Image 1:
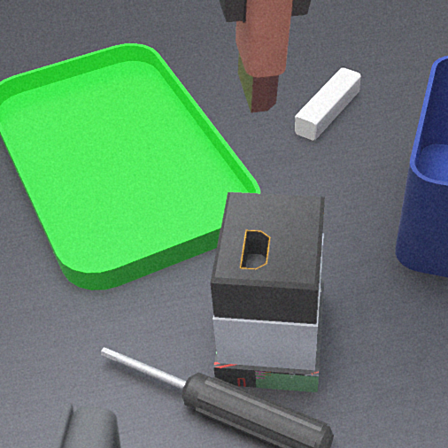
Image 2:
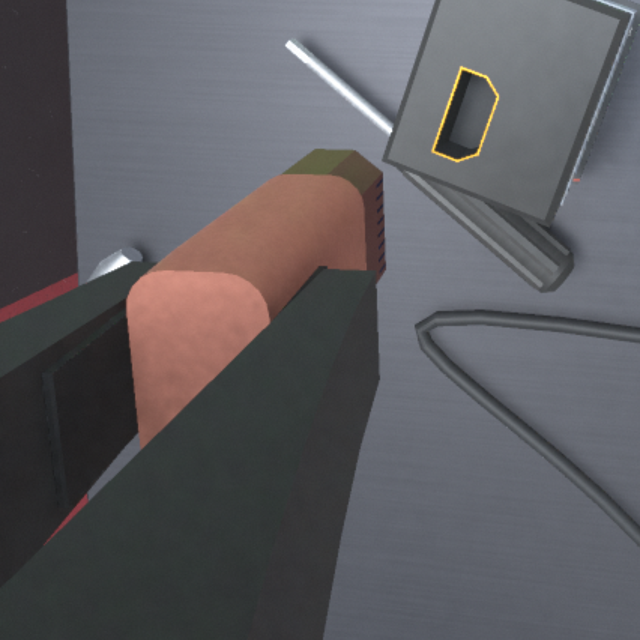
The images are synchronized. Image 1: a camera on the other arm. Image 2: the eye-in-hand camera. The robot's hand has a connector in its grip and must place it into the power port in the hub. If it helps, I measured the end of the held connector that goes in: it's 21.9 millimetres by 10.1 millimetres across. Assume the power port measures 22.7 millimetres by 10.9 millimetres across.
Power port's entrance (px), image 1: (255, 249)
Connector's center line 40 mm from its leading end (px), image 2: (234, 352)
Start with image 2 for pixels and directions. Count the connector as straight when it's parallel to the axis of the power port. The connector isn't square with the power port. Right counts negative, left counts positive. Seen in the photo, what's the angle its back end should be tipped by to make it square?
3.5°
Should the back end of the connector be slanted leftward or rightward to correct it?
It should be slanted leftward.
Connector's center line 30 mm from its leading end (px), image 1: (262, 20)
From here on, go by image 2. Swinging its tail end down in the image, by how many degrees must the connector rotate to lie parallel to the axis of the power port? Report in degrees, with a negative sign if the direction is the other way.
-4.5
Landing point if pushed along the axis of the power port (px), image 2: (476, 129)
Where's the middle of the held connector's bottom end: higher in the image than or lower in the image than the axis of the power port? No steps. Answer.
Lower
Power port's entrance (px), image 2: (467, 117)
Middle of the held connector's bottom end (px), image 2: (351, 219)
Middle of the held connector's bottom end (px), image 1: (257, 91)
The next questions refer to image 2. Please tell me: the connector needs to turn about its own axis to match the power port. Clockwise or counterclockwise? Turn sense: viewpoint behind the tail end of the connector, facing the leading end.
Clockwise
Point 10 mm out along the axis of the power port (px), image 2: (458, 123)
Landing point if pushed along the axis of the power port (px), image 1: (262, 253)
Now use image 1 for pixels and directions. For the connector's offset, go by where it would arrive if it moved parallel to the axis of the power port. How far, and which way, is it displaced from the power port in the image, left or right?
3 mm right
